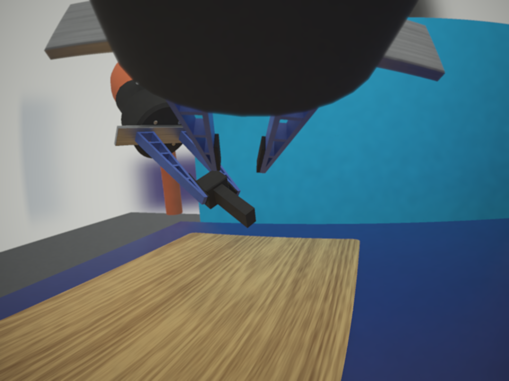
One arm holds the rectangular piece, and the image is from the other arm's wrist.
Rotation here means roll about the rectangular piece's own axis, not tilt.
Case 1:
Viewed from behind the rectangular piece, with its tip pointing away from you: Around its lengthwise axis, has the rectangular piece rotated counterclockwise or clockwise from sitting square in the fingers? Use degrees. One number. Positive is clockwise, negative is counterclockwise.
27.8

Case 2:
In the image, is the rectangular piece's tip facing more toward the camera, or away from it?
Toward

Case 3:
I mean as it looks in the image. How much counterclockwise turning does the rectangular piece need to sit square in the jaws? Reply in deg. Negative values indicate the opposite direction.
-27.8
